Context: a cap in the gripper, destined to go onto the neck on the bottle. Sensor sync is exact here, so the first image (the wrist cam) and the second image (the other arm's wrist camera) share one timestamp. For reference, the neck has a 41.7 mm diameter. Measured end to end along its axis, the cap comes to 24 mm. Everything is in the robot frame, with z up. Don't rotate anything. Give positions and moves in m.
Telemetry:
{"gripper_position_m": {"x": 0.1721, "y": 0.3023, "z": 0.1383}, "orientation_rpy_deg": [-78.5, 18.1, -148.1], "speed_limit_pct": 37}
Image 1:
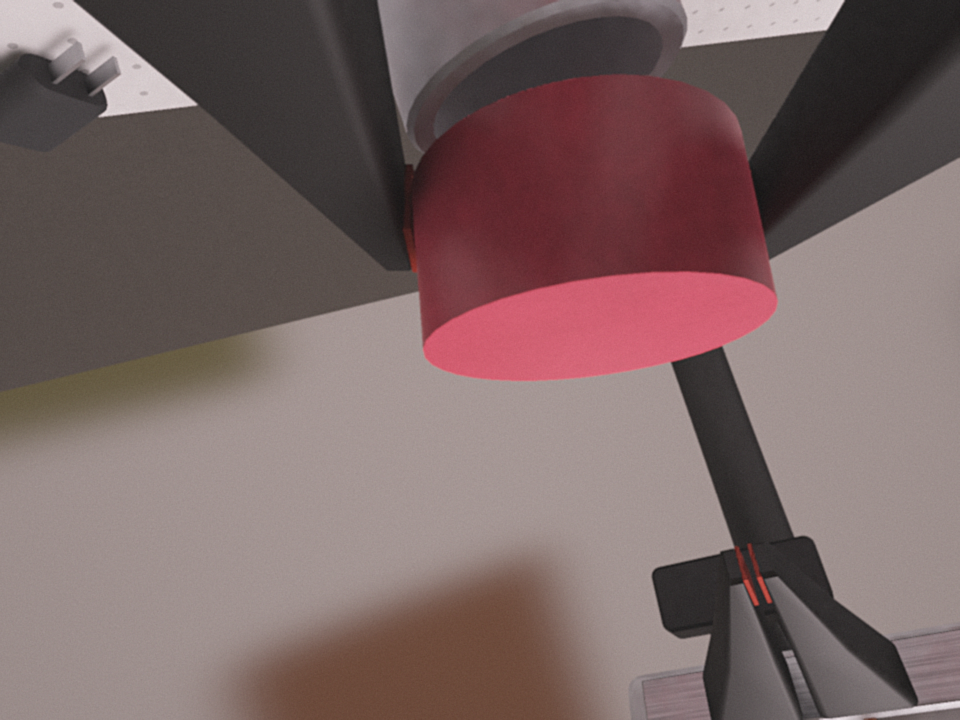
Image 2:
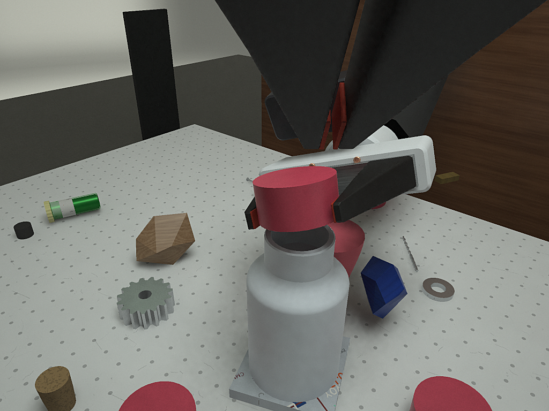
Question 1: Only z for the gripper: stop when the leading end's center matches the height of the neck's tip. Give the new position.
{"x": 0.1721, "y": 0.3023, "z": 0.1258}
